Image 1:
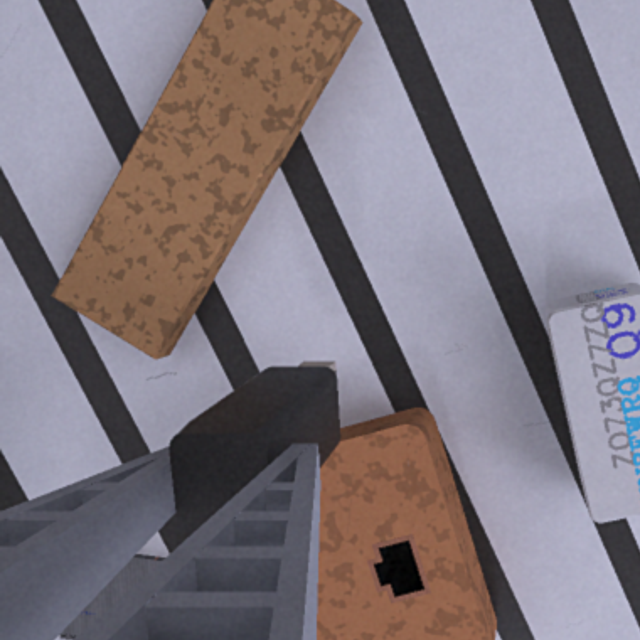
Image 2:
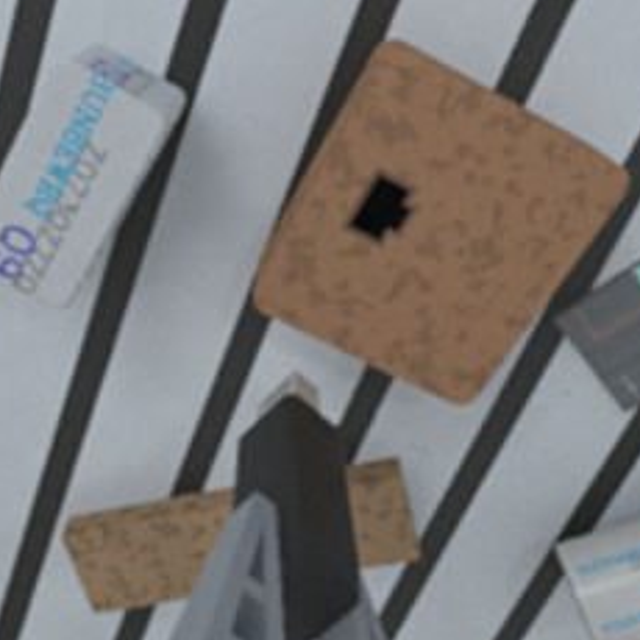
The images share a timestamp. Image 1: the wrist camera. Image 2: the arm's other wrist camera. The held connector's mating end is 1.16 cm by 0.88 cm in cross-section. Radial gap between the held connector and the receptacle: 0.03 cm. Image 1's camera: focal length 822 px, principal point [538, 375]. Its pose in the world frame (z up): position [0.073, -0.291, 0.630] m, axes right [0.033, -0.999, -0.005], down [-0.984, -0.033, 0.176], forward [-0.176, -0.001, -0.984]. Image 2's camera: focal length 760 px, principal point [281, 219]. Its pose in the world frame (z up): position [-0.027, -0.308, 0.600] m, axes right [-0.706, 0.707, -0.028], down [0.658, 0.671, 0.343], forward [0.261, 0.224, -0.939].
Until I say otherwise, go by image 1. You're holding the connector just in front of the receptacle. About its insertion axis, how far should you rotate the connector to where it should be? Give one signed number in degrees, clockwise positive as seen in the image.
-15°
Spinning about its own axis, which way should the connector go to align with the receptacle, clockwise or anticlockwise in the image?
It should go anticlockwise.
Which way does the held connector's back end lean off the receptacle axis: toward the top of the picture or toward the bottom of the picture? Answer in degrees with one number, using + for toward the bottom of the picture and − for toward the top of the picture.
3
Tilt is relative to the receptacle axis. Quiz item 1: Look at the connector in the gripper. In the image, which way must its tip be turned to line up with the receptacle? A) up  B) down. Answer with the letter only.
B
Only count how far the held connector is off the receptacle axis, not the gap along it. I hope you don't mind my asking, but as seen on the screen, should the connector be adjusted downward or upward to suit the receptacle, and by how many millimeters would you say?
Downward, 42 mm
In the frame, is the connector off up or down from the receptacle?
up
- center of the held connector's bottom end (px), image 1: [322, 387]
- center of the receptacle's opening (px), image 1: [401, 568]
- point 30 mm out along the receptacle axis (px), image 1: [374, 634]
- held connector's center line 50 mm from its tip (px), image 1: [236, 470]
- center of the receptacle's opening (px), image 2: [379, 208]
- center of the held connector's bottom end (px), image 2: [287, 396]
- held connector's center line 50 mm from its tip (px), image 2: [293, 571]
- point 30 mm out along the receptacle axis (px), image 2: [396, 269]
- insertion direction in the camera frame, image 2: [0.03, -0.34, 0.94]
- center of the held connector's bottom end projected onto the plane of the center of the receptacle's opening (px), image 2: [288, 385]
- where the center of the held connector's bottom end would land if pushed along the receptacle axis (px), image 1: [327, 383]
